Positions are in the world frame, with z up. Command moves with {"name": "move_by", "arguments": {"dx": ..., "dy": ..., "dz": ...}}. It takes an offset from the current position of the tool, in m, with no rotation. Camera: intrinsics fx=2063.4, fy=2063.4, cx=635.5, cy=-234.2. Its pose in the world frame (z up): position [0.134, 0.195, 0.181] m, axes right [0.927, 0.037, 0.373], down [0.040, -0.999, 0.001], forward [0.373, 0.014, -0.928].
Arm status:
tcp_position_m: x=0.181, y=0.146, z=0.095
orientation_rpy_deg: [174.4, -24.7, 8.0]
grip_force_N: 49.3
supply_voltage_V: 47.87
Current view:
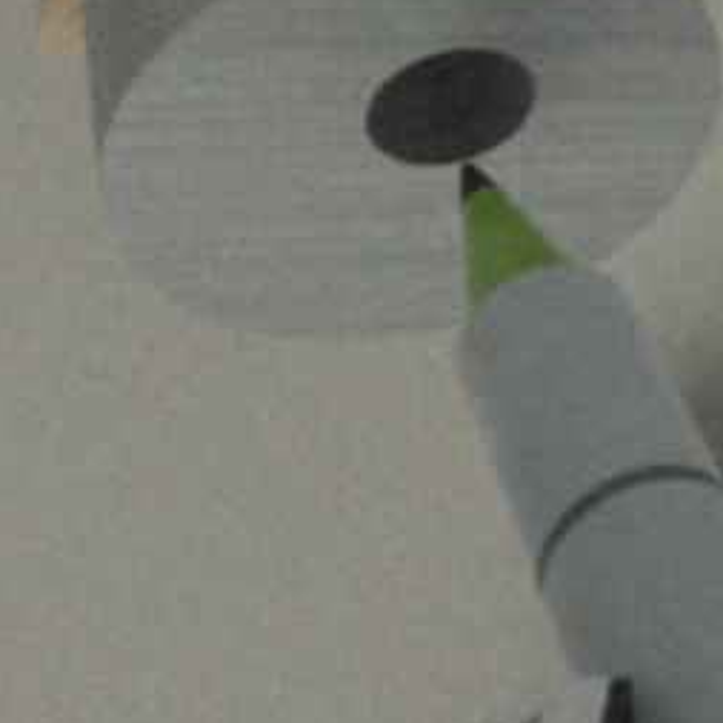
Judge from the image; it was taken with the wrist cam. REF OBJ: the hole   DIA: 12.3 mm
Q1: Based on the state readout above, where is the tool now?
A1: x=0.181, y=0.146, z=0.095
